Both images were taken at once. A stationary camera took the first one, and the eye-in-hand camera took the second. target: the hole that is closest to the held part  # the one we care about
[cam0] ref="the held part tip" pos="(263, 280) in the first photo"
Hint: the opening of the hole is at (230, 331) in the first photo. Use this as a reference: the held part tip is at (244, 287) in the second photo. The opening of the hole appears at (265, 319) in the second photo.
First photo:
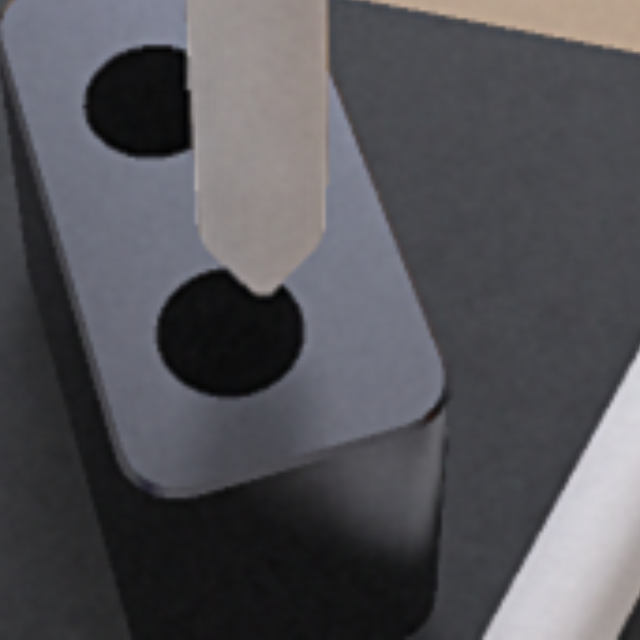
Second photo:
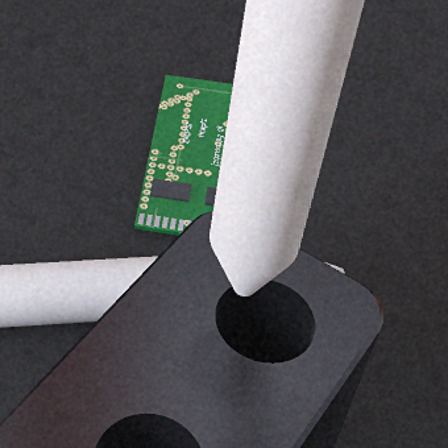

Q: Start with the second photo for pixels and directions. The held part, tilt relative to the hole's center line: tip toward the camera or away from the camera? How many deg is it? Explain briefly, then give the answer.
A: If it were straight, the held part would be seen about 37° from end-on
It's seen about 37° from end-on
Its upper end leans 37 - 37 = 0°
Answer: 0 deg
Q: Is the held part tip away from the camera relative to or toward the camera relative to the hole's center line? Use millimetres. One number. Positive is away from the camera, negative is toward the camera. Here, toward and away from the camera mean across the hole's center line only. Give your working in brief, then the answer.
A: The second photo: tip at (244, 287), hole at (265, 319)
The first photo: tip at (263, 280), hole at (230, 331)
Let g be the gap along the axis, d the offset away from the second photo's camera, and s the offset to the right in the second photo
s ≈ -4.5 mm
In the second photo it looks 4.0 mm out along the axis: 0.59 g + 0.81 d + 0.02 s = 4.0
In the first photo it looks 5.3 mm out along the axis: 0.52 g - 0.7 d - 0.5 s = 5.3
Solving: g = 6.4 mm, d = 0.4 mm
Answer: 0.4
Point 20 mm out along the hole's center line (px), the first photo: (226, 232)
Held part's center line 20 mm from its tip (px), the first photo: (260, 177)
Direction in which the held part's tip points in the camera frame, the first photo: [-0.01, 0.68, 0.73]
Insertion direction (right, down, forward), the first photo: [-0.01, 0.68, 0.73]
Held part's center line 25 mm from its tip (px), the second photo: (265, 184)
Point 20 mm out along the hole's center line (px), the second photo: (283, 243)
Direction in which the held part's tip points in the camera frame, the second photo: [-0.03, 0.72, 0.69]
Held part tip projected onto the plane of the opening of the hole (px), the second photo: (239, 310)
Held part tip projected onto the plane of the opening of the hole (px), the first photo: (264, 312)
